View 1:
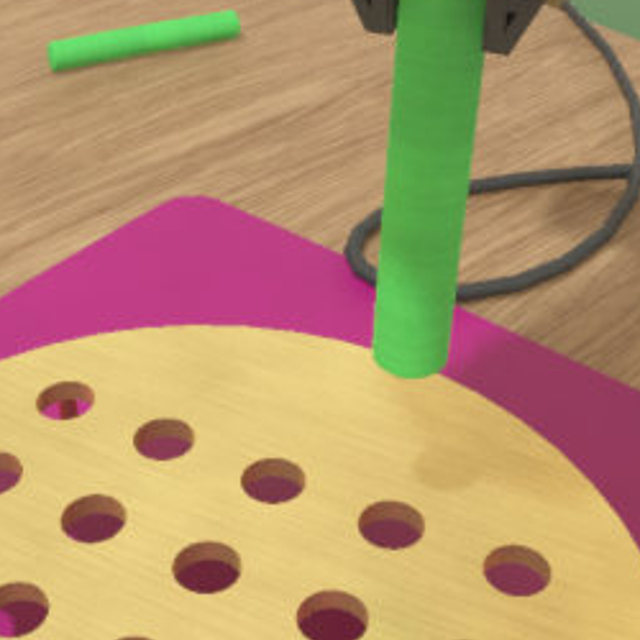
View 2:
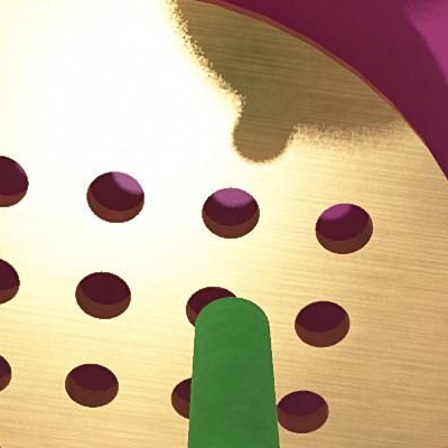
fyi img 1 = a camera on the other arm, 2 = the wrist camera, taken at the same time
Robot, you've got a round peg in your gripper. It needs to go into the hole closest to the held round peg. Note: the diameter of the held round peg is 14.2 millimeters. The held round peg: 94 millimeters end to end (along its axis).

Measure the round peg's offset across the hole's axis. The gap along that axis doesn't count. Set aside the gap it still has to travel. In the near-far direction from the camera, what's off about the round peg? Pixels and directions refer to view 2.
It's too near the camera.
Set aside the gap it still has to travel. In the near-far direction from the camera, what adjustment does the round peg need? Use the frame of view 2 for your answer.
Move it farther from the camera.
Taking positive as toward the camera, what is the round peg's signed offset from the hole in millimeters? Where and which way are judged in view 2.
+2.2 mm
